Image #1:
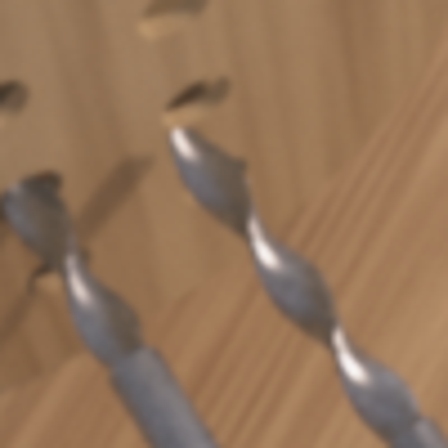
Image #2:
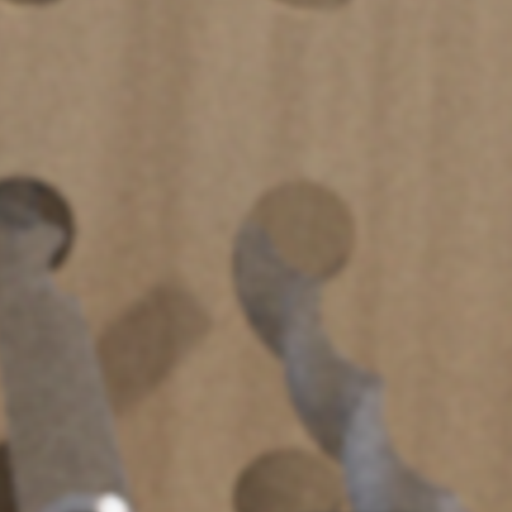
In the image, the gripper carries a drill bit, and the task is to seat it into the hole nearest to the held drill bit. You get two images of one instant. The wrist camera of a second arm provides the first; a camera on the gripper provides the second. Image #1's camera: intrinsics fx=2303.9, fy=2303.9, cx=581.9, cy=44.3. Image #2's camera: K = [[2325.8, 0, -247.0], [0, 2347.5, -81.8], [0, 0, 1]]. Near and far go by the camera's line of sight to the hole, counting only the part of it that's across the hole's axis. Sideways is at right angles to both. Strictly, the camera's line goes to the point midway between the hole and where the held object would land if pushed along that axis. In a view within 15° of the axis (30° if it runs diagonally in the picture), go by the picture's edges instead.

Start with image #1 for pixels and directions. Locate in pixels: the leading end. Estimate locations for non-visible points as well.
(182, 136)

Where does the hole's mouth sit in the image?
(197, 101)

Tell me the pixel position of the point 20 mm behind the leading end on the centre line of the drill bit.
(296, 287)

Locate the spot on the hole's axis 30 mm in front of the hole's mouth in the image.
(352, 330)

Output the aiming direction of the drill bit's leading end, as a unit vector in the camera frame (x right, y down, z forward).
[-0.62, -0.74, 0.28]

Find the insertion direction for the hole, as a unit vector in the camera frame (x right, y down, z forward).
[-0.57, -0.74, 0.37]

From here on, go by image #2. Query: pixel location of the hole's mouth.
(299, 235)

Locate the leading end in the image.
(259, 256)

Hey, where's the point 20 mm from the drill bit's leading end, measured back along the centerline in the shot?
(333, 385)

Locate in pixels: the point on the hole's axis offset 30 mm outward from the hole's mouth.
(392, 394)

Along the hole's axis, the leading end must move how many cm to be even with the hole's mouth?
0.22 cm

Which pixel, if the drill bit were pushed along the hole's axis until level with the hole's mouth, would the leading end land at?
(253, 246)

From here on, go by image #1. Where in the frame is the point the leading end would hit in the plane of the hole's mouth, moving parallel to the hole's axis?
(171, 120)

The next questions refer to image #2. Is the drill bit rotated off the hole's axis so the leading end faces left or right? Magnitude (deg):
1° left

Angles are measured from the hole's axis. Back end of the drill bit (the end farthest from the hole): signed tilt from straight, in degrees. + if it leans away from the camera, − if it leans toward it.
6°

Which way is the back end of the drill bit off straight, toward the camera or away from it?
Away from the camera, by 6°.

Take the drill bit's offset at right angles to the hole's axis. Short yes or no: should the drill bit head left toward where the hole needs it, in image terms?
No

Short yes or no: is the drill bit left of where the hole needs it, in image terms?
Yes
